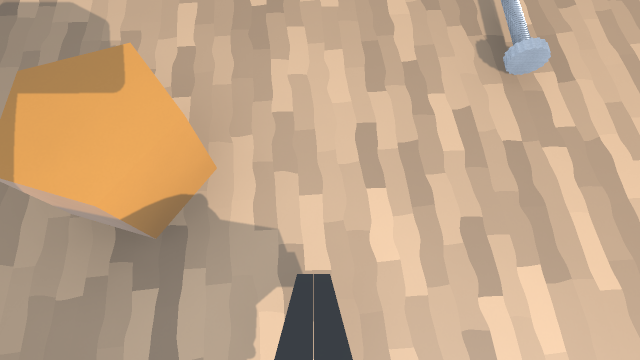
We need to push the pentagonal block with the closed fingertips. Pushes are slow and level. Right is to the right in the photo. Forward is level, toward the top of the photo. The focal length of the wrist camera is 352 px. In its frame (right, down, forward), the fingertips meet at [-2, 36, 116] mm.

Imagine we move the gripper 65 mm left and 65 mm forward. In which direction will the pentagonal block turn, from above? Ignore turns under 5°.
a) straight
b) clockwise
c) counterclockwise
c

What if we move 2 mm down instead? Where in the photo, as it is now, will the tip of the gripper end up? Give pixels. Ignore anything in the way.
[313, 289]

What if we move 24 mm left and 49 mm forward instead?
[252, 155]
